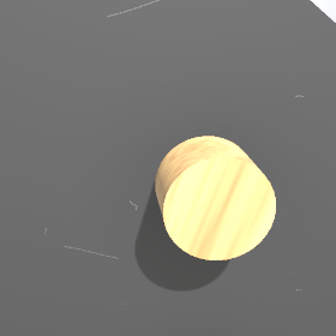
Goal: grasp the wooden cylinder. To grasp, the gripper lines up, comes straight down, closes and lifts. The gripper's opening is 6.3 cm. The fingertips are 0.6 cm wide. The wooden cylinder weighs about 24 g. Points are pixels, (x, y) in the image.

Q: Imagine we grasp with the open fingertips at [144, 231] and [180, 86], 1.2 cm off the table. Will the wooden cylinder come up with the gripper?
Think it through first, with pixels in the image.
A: Way in: clear.
The fingers overlap it by 1.7 cm from their tips.
They only catch its edge, so the first finger pushes it aside.
Answer: No.
